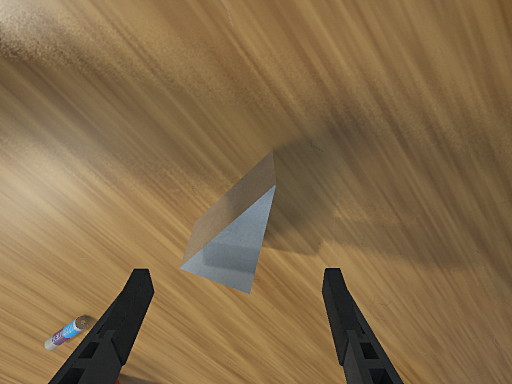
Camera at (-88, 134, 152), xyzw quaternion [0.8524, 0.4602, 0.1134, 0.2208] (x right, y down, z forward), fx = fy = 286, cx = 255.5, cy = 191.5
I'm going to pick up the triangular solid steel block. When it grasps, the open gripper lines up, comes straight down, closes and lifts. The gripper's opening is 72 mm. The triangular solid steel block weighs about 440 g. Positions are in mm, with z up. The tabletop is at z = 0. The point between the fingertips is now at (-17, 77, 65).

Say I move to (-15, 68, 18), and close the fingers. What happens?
It's held firmly, and lifts cleanly.

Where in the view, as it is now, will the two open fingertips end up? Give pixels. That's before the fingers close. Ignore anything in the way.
(170, 227) and (295, 226)

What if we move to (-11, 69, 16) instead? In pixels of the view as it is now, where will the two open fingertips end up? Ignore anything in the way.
(176, 230) and (299, 229)

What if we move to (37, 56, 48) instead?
(201, 331) and (329, 331)

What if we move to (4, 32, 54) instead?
(124, 323) and (260, 323)
